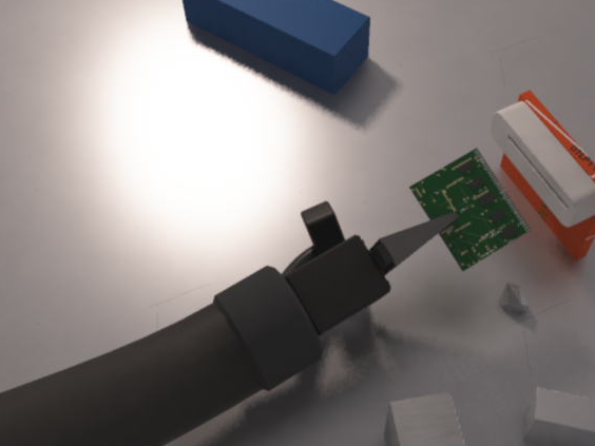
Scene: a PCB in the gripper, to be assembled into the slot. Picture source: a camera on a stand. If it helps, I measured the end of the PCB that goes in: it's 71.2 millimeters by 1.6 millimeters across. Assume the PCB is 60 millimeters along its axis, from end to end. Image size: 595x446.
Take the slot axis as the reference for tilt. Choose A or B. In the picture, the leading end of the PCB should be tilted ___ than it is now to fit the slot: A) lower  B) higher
A
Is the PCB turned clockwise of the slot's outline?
Yes.
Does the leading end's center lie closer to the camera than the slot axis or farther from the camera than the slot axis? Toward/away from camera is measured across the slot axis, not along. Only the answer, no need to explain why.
farther
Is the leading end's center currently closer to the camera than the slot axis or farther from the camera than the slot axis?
farther
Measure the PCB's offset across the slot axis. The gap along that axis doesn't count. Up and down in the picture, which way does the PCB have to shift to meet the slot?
Up
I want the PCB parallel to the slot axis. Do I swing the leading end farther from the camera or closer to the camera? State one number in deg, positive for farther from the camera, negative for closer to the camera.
2
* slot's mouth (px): x=536, y=171
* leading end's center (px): x=503, y=188
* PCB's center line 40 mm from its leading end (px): x=458, y=215
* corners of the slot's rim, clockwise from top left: x=508, y=135, x=567, y=206, x=566, y=209, x=507, y=137
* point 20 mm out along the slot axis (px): x=514, y=181
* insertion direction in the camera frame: [0.89, -0.38, 0.24]
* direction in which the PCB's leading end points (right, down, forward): [0.85, -0.48, 0.22]
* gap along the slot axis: 28.4 mm
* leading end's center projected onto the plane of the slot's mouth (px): x=535, y=173
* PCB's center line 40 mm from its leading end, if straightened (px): x=456, y=210
